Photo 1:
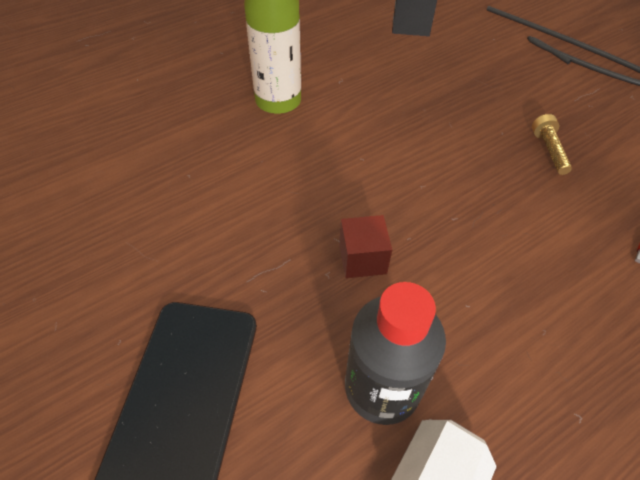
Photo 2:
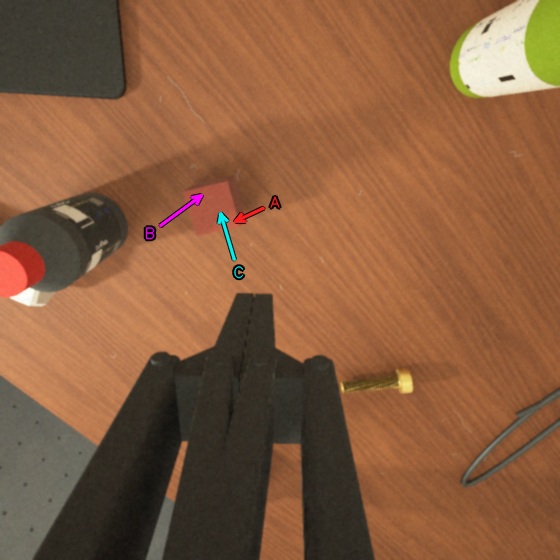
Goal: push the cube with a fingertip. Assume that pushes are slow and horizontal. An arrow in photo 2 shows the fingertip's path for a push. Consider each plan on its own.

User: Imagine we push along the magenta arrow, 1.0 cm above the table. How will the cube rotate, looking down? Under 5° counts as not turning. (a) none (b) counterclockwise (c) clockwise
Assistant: c

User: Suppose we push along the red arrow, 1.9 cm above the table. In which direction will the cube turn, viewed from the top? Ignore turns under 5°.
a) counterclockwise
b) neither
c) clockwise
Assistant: c
